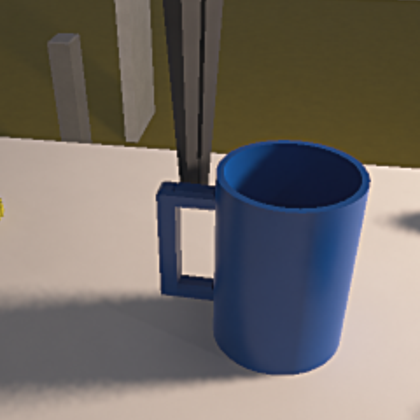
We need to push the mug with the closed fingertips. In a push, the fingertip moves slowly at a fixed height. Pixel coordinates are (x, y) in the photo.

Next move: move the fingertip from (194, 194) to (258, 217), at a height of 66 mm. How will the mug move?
It slides along with almost no turn.
